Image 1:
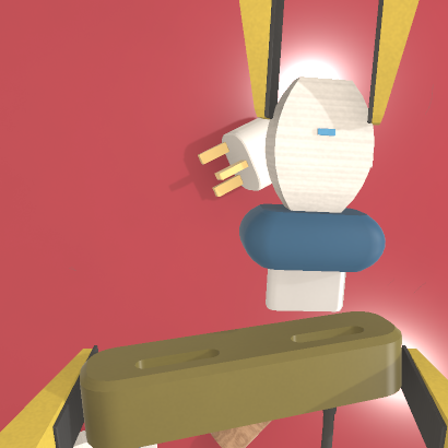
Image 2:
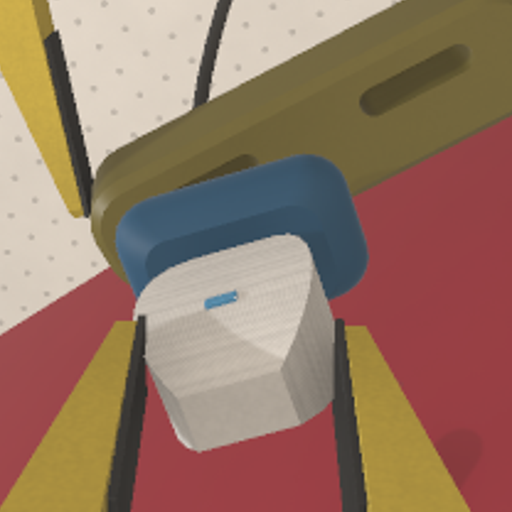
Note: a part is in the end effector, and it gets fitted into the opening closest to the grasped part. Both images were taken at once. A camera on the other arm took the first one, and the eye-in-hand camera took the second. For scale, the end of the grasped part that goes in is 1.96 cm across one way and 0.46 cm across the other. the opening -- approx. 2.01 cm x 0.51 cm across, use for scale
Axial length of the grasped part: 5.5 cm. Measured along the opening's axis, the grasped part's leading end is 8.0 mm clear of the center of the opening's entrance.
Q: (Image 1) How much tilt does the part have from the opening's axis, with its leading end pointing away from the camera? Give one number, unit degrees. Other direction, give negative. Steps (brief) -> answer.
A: If it were straight, the part would be seen about 70° from end-on
It's seen about 72° from end-on
Its tail end leans 72 - 70 = 2° away from the camera, so its leading end points towards the camera
=> -2
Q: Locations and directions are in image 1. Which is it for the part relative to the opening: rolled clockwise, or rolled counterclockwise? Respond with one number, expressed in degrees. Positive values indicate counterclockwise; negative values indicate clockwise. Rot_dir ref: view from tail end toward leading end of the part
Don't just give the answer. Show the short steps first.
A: Across its leading end, its midline runs from (267, 307) to (339, 309)
Matched to the opening, that would run from (269, 309) to (337, 307)
So it's rolled about 9° clockwise
=> -9
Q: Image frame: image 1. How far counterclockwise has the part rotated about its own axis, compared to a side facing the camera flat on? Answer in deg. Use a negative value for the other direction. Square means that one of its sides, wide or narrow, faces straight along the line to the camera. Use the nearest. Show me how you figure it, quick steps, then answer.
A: Across its leading end, its midline runs from (267, 307) to (339, 309)
Square to the camera, that would run from (267, 304) to (341, 311)
So it's rolled about 14° counterclockwise
=> 14
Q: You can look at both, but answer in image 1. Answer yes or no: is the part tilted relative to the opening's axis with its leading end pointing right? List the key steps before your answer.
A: Leading end at (304, 308)
50 mm back along its center line: (320, 103)
If it were straight, that would be at (298, 103)
The difference has a component of 22.2 px right
At about 4.32 px/mm, that's 22.2 / 4.32 = 5.1 mm
Its tail end leans asin(5.1 / 50) = 6° that way, so its leading end points left
=> No
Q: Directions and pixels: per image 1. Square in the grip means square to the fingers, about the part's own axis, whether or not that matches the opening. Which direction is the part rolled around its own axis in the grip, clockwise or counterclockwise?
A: Counterclockwise
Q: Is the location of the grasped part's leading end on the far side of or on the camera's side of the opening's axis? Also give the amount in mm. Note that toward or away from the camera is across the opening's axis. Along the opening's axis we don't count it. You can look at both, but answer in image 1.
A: Camera's side, 3.0 mm
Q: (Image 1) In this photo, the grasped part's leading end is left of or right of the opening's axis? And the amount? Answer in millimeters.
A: Left, 5.9 mm
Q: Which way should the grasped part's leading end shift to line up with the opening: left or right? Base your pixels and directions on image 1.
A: Right
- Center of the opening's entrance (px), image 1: (328, 333)
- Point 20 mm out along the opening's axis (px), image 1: (326, 258)
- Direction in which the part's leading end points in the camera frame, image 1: [-0.06, 0.98, 0.16]
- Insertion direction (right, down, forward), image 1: [0.05, 0.98, 0.19]
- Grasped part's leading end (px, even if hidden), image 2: (243, 189)
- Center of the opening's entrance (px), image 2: (204, 190)
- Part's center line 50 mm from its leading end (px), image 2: (239, 383)
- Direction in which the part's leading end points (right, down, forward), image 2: [0.00, -0.34, 0.94]
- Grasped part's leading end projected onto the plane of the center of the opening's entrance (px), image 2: (239, 169)
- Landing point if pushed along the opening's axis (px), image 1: (304, 338)
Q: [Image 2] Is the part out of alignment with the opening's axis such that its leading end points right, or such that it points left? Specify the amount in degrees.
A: Right, 6°
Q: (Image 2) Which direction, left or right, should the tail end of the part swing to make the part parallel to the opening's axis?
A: Right
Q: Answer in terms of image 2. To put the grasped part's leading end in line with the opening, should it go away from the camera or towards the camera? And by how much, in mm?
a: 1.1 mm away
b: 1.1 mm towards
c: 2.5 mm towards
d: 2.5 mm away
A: d
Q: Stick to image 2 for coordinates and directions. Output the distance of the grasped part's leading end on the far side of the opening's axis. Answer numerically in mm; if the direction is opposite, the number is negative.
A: -2.5
